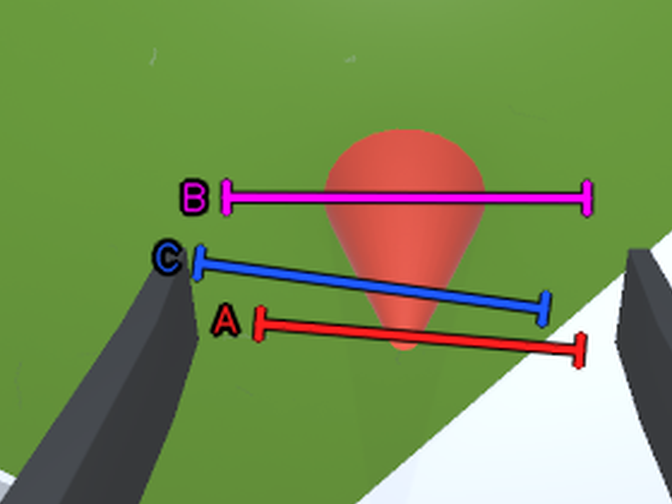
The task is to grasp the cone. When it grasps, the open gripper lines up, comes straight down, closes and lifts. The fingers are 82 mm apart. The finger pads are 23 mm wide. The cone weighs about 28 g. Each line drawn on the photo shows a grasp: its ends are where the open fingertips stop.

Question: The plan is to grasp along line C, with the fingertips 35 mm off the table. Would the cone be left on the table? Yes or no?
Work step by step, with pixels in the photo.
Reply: Open fingertips: (198, 262) and (544, 309)
Way in: clear.
The fingers overlap it by 20 mm from their tips.
Width at the pads: 19 mm
Once gripped, the pads press on it about 20° from head-on.
Weight: about 28 g
Center of mass: (404, 234), 0 mm horizontally from the middle of where it's gripped
The pads can hold that.
Answer: No
